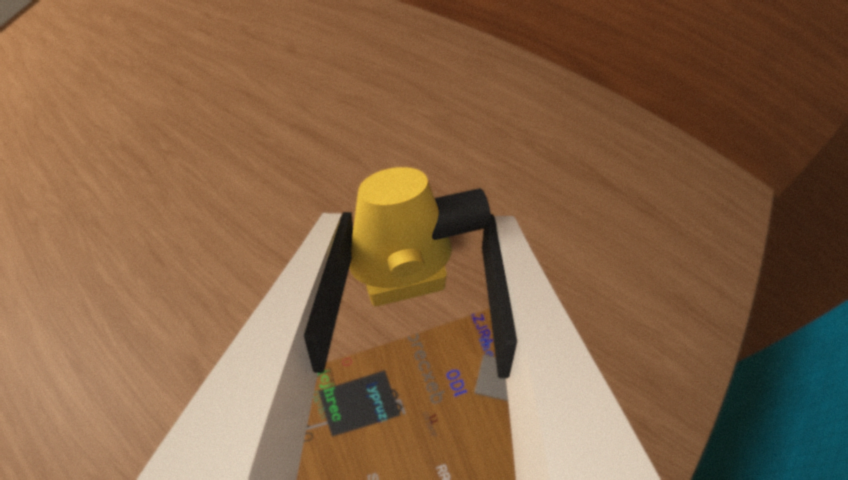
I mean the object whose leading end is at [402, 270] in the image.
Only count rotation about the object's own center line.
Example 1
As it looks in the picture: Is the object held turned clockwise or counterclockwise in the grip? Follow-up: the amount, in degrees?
counterclockwise, 16.1 degrees

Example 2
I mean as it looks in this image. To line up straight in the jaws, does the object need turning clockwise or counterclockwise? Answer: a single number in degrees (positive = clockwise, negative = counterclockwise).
16.1

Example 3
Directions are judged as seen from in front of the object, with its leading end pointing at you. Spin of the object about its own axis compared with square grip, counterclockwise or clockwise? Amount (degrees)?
clockwise, 16.1 degrees
